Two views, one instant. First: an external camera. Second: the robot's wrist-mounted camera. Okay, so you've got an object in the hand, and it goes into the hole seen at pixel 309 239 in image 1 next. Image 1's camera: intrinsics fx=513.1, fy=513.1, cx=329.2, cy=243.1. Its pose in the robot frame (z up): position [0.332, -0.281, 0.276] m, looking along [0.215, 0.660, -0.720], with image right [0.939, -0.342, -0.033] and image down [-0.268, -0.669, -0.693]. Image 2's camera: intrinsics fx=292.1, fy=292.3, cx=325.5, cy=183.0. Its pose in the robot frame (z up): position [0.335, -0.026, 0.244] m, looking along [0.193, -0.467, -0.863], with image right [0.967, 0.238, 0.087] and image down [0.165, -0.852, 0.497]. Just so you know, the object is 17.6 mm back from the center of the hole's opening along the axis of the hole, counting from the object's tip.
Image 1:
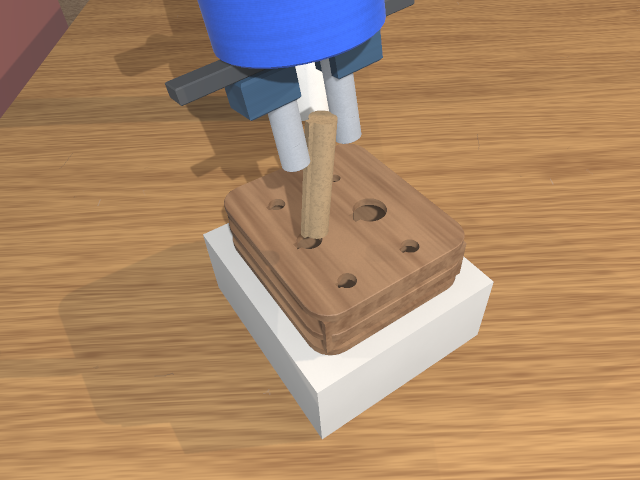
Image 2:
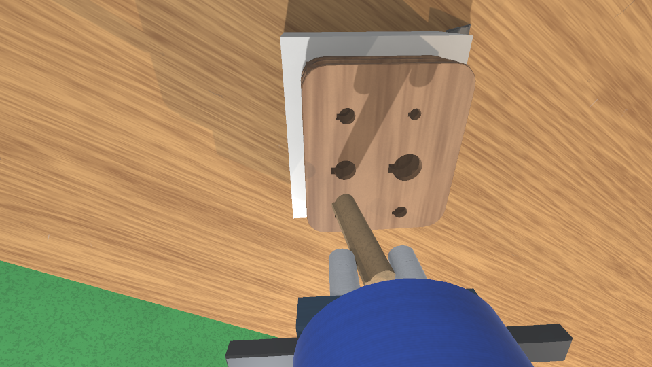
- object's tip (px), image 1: [316, 230]
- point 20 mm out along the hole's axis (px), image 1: [306, 211]
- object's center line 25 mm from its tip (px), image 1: [318, 188]
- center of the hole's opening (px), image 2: [345, 170]
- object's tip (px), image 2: [344, 202]
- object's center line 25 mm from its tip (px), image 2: [357, 229]
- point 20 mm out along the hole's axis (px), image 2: [350, 186]
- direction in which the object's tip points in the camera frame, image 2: [-0.21, -0.48, 0.85]
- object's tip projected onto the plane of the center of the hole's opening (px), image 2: [340, 187]
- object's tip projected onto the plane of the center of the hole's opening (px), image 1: [317, 255]
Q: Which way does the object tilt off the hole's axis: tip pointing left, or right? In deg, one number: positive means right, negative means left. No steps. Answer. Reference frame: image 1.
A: -6
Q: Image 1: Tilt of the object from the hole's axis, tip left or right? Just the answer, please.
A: left
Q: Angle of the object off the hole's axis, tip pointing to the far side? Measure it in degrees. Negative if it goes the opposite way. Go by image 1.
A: -4
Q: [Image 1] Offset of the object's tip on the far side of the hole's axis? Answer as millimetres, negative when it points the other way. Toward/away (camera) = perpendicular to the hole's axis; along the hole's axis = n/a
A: -11.7
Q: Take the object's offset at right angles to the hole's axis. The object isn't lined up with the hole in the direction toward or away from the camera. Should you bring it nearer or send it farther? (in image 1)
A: Farther
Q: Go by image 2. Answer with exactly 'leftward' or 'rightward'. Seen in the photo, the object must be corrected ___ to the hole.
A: rightward
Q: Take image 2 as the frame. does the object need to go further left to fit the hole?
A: no
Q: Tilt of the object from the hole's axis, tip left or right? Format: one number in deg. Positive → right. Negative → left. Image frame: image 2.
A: -7
